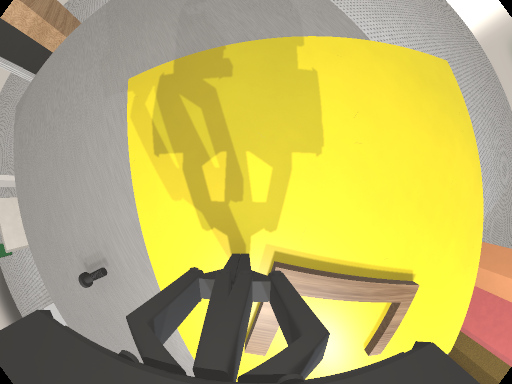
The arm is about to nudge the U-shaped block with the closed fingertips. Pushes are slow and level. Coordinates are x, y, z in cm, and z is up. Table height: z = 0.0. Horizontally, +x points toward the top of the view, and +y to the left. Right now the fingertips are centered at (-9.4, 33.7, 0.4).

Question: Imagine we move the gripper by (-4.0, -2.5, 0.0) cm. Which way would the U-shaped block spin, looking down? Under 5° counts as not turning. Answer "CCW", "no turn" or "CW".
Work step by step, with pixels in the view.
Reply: The push goes from (240, 261) to (276, 309).
In the view, it goes mostly down.
The center of mass is at (347, 310).
The push's line passes left of the center of mass.
Pushing down, left of the center of mass, turns it counterclockwise.
Answer: CCW

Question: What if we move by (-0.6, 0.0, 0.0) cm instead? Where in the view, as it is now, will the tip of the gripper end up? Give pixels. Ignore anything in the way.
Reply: (241, 269)

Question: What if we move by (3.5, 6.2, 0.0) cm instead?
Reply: (154, 208)

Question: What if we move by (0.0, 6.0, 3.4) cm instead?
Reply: (134, 273)
